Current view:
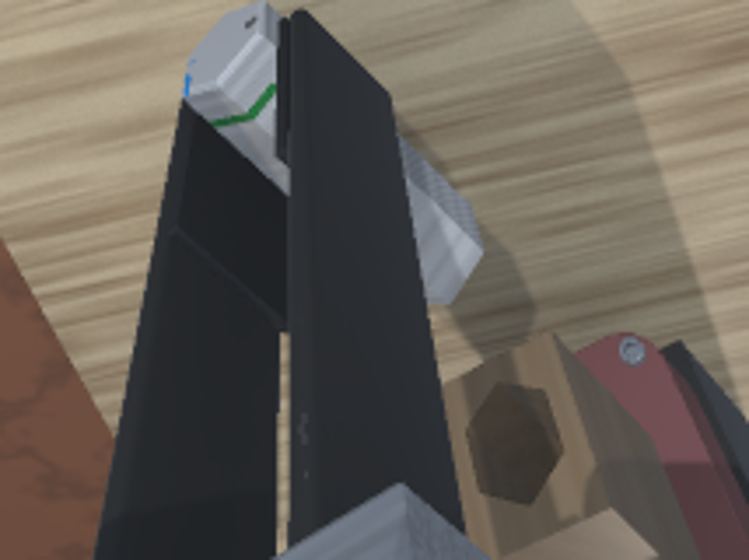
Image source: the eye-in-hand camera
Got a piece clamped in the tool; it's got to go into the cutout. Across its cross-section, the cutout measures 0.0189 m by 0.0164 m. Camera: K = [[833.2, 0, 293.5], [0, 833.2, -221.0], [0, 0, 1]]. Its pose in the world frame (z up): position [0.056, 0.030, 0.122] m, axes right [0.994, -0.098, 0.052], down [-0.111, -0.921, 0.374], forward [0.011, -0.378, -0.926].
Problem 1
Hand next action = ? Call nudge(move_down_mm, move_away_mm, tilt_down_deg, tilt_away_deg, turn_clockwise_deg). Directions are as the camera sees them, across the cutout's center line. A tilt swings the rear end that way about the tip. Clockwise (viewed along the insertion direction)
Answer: nudge(12.7, -4.4, -1, -7, 1)
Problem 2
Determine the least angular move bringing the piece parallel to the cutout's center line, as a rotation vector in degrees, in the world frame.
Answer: [5, 3, -5]
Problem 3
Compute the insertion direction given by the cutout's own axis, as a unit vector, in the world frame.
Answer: [0.51, -0.86, 0.00]
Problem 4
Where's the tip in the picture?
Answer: (442, 256)
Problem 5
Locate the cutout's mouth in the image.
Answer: (512, 440)
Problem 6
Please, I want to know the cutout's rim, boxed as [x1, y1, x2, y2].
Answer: [466, 382, 562, 505]
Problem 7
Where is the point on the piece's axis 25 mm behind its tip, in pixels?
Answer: (344, 162)
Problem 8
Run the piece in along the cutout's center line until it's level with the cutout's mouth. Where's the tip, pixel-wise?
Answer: (537, 355)
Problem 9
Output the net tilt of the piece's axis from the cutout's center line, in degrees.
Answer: 7
